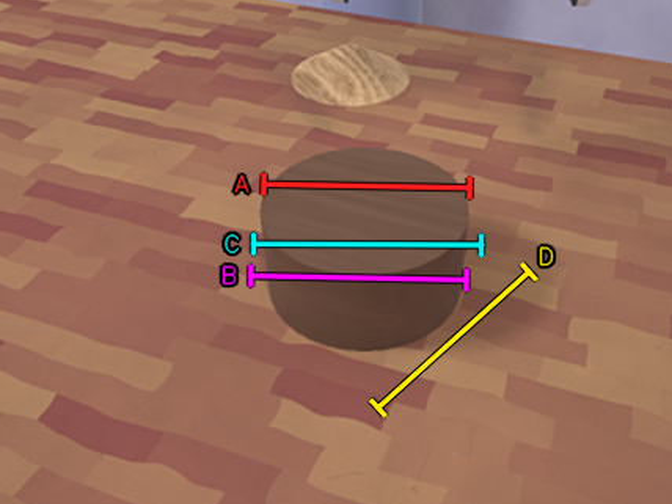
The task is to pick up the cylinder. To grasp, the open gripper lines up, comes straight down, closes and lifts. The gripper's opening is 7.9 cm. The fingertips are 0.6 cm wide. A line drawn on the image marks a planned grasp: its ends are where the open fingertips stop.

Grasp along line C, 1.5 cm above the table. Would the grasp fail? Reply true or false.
false
